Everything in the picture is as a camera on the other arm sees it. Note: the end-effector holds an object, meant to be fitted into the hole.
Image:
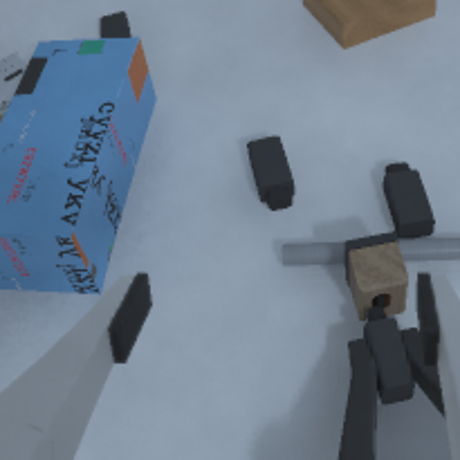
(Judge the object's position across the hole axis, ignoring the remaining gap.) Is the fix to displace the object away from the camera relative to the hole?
No

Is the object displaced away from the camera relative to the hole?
Yes

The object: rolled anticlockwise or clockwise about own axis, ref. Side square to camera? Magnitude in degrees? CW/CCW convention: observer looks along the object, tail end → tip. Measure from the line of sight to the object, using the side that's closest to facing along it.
Unclear from this view: somewhere between 30 deg clockwise and 7 deg anticlockwise. A closer look or another angle would help.

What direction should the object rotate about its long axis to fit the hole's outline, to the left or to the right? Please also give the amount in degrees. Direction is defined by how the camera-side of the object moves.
Unclear from this view: somewhere between 26 deg left and 10 deg right. I'd look again from closer, or from another side.

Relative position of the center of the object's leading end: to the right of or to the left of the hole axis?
Left

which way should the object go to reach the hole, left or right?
right

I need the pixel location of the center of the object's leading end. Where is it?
(374, 313)

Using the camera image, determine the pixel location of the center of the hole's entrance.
(381, 301)

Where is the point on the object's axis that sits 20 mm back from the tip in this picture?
(386, 353)

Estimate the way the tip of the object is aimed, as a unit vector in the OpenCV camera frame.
[-0.23, -0.84, 0.49]

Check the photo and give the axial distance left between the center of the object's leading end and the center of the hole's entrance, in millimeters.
3

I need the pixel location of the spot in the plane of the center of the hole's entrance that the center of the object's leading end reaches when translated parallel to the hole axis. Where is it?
(373, 308)

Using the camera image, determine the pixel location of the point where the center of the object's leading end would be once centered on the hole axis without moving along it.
(382, 306)

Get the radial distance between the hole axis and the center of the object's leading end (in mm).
5

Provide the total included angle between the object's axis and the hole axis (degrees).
0
